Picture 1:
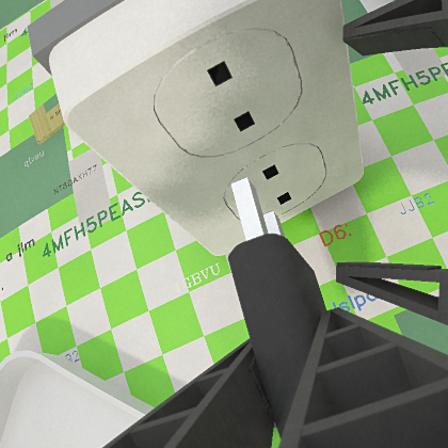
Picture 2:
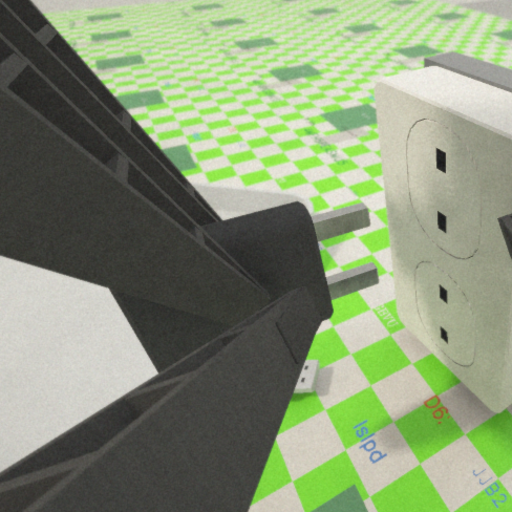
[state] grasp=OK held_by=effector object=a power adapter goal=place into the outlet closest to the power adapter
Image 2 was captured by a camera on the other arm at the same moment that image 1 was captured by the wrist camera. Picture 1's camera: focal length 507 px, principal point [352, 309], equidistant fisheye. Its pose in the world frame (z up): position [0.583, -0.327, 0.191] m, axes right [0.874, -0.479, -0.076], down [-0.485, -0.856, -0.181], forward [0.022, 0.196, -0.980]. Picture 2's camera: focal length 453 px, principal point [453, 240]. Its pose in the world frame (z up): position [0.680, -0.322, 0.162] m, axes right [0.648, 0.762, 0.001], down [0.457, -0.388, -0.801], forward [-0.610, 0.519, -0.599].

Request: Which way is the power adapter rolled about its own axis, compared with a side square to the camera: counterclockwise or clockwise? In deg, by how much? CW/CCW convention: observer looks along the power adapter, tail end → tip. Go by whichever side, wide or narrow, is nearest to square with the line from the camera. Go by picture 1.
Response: 11° counterclockwise

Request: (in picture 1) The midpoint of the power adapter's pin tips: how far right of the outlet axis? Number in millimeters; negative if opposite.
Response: -6.8

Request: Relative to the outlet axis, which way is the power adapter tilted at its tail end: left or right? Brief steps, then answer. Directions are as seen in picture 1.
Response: Tip at [257, 201]
30 mm back along its center line: [290, 312]
If it were straight, that would be at [311, 303]
The difference has a component of 23.4 px left
At about 4.26 px/mm, that's 23.4 / 4.26 = 5.5 mm
Its tail end leans asin(5.5 / 30) = 11° that way, so its tip points right
Final answer: left

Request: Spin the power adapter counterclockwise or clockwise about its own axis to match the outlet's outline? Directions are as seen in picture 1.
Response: clockwise

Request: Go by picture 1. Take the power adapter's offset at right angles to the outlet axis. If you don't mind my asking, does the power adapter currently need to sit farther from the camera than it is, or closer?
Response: closer

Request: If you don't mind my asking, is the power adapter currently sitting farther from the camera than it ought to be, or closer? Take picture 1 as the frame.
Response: farther
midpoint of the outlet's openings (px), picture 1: [233, 99]
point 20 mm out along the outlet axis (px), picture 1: [265, 157]
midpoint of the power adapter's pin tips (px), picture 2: [372, 244]
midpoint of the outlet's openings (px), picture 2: [441, 192]
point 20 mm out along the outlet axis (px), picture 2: [387, 216]
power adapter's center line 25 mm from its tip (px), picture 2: [291, 270]
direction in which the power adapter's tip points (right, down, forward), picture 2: [0.87, -0.30, 0.40]
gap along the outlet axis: 22.2 mm
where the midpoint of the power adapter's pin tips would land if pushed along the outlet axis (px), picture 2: [429, 218]
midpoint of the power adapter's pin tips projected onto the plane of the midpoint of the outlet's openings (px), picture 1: [223, 137]

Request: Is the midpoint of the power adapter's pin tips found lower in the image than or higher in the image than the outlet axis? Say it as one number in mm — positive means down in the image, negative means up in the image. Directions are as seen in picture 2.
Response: 5.8

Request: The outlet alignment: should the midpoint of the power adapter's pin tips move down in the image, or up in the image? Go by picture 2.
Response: up
